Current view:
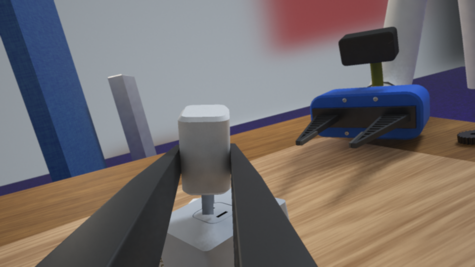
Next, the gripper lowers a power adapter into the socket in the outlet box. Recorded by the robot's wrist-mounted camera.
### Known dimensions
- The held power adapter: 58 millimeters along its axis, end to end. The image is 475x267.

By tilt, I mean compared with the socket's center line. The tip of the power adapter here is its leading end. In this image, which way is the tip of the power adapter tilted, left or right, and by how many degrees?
Left, 11 degrees
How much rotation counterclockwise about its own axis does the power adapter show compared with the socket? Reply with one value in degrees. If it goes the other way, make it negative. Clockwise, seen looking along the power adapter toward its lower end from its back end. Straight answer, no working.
-39
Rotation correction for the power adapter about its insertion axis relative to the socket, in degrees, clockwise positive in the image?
-39
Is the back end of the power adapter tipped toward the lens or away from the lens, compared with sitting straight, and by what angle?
Toward the lens, 8°
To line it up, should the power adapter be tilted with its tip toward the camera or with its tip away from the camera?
Tilt it 8° with its tip toward the camera.
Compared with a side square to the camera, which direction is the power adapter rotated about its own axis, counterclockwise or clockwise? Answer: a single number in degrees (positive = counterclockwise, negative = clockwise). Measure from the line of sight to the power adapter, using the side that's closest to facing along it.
-4
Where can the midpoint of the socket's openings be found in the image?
(215,212)
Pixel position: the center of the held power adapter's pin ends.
(208,208)
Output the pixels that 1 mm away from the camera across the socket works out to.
0.7
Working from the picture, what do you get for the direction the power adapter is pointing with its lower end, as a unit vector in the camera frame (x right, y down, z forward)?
[0.01, 0.96, 0.29]
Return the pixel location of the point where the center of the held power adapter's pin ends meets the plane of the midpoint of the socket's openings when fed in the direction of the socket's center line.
(209,213)
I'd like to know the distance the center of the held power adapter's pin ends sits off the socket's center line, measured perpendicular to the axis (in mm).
3.3
